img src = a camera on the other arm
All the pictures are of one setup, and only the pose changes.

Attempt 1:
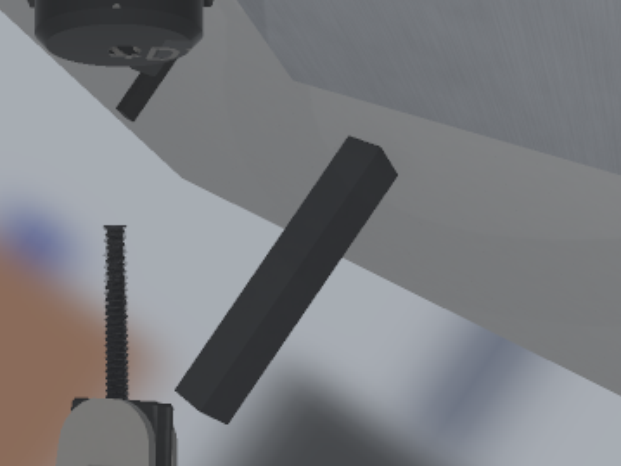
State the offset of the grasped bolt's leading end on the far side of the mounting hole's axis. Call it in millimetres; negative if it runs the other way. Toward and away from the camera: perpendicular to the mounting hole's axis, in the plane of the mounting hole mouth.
-3
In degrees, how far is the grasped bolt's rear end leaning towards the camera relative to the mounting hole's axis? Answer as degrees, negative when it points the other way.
-2
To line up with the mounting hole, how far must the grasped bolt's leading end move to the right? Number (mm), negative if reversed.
1
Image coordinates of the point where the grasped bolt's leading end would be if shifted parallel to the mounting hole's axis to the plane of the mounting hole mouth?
[114, 43]
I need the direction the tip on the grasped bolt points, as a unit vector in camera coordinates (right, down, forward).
[-0.01, -1.00, -0.05]

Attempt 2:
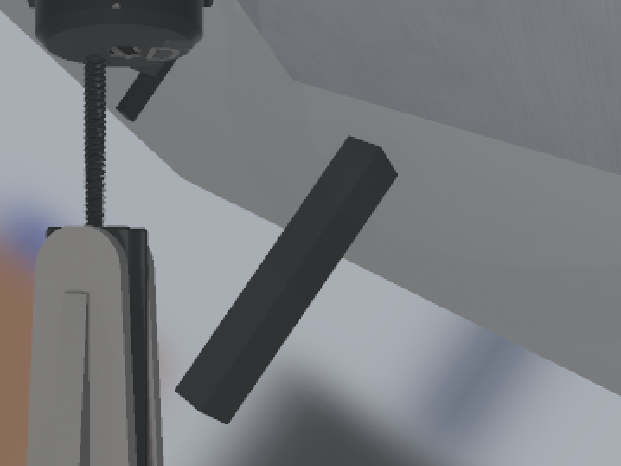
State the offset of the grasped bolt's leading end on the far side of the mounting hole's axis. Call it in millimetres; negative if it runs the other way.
2
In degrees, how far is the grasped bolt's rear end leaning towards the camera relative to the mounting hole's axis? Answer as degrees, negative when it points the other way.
0
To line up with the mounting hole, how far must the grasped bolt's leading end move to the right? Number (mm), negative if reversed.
4
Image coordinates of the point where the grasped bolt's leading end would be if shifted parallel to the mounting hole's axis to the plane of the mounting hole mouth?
[94, 54]
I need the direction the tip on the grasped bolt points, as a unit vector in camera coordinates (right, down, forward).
[0.00, -1.00, -0.02]

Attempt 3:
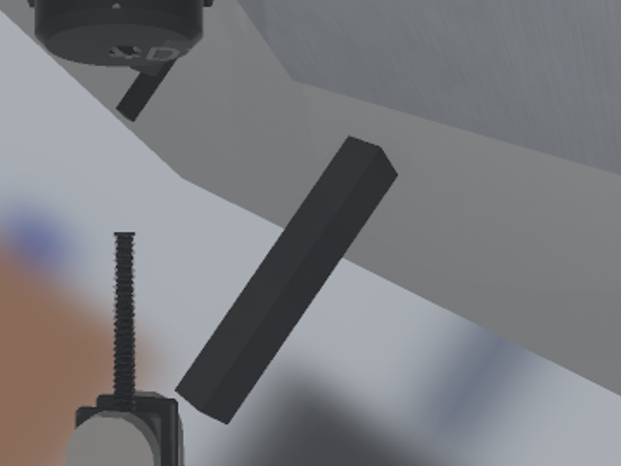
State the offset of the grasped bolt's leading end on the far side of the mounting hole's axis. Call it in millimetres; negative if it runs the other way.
0
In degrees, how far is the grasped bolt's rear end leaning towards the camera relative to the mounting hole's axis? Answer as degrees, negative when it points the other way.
0
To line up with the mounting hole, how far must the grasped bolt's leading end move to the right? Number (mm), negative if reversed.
0
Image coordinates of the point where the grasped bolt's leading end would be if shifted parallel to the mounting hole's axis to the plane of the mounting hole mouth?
[124, 50]
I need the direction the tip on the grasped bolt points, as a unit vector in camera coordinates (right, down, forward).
[0.00, -1.00, -0.02]

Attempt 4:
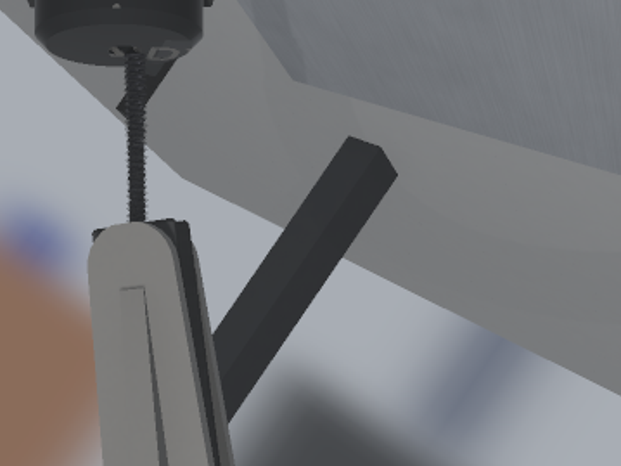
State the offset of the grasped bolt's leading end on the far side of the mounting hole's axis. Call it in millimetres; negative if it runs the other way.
1
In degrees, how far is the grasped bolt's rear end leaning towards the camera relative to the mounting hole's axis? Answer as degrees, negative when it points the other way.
-6
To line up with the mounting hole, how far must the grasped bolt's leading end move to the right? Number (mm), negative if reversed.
-1
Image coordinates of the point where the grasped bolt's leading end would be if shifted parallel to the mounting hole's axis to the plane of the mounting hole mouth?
[134, 52]
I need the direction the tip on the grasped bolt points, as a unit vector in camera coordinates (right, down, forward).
[-0.01, -0.99, -0.11]

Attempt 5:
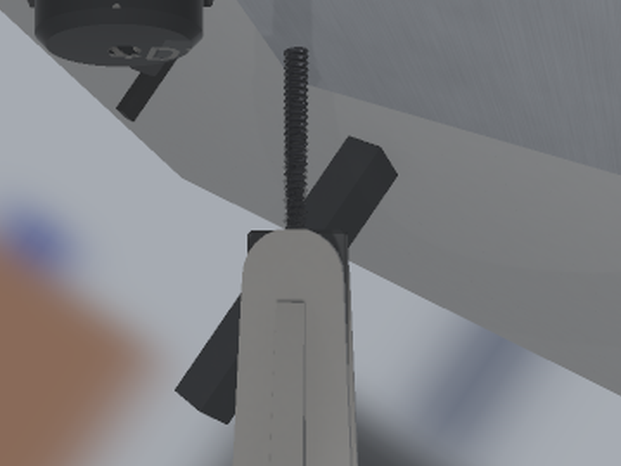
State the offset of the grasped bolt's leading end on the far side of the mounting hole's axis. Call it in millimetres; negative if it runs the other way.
-2
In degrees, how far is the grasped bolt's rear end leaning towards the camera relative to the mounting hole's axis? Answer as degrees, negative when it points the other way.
0
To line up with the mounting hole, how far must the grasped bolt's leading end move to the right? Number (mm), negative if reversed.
-21
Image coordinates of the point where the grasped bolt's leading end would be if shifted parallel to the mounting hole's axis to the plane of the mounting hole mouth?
[296, 40]
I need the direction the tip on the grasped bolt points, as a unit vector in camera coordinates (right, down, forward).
[0.00, -1.00, -0.02]

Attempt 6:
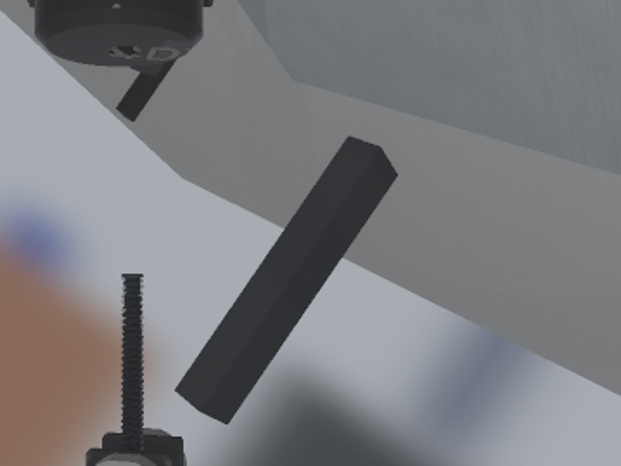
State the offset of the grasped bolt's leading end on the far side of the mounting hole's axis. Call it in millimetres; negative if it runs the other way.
1
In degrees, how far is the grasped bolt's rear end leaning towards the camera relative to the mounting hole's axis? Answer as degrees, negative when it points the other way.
0
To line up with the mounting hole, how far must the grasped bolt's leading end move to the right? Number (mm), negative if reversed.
-1
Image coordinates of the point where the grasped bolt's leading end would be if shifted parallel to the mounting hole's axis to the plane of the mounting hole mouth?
[132, 52]
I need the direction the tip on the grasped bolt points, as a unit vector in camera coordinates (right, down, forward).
[0.00, -1.00, -0.02]

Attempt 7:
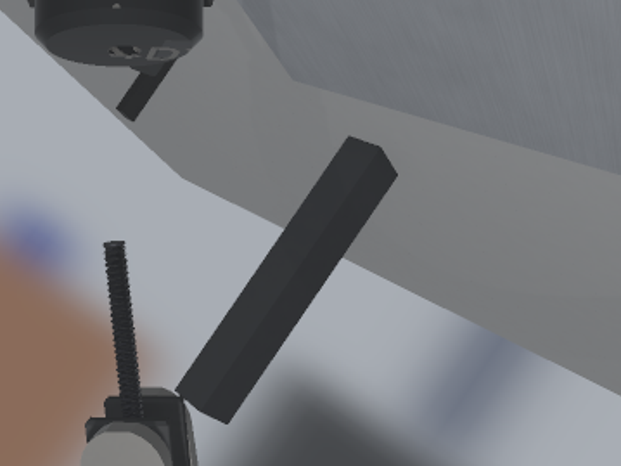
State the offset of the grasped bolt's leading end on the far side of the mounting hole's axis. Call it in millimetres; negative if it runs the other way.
-1
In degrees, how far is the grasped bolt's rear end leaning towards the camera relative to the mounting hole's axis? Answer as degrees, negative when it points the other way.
-8
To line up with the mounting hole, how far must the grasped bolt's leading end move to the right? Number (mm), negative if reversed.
1
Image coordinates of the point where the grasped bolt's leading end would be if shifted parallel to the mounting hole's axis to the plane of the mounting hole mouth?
[113, 47]
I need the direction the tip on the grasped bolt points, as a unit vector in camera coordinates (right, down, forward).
[-0.10, -0.98, -0.15]

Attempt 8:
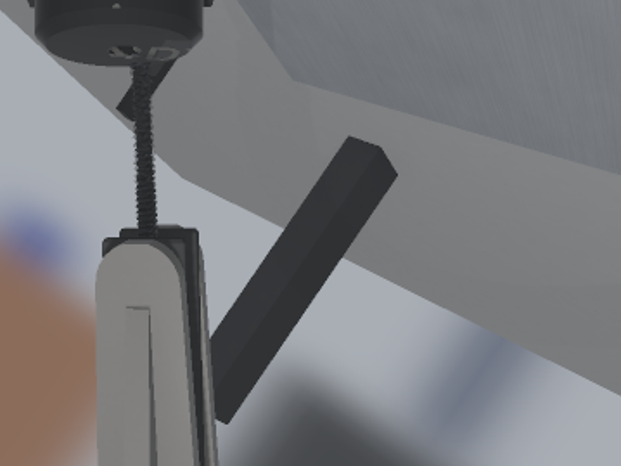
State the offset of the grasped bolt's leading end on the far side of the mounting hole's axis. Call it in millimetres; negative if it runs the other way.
0
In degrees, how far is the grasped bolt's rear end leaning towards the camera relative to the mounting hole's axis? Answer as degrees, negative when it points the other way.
-11
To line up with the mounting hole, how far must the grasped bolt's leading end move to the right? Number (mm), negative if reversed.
-2
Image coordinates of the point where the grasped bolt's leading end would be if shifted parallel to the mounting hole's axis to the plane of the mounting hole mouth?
[140, 49]
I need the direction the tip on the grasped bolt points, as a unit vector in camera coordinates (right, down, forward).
[-0.05, -0.98, -0.20]
